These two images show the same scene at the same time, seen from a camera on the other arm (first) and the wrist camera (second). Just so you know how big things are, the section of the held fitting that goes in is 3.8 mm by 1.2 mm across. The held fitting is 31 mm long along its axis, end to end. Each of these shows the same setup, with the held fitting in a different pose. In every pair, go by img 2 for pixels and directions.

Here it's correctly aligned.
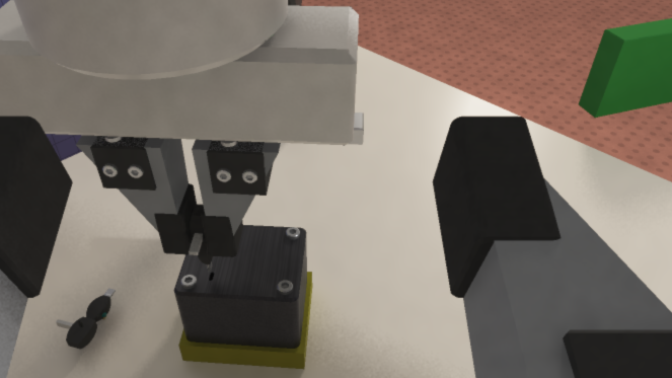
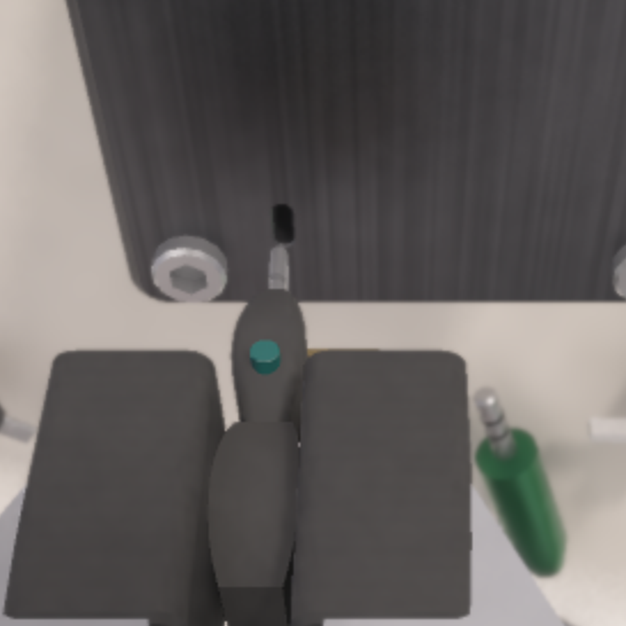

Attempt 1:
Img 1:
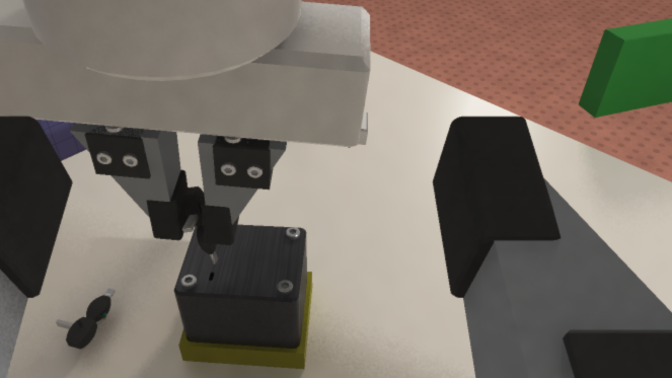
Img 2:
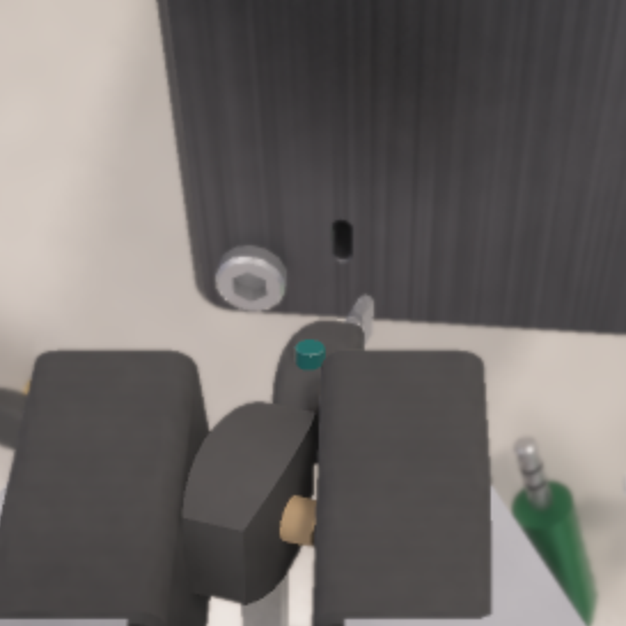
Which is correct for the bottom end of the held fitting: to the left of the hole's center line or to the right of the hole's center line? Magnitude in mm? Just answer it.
right, 2.8 mm
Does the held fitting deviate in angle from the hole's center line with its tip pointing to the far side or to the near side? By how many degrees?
far side, 10 degrees
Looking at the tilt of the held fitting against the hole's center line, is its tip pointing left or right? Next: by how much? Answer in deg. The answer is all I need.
right, 14 degrees
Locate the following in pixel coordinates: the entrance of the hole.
[342, 241]
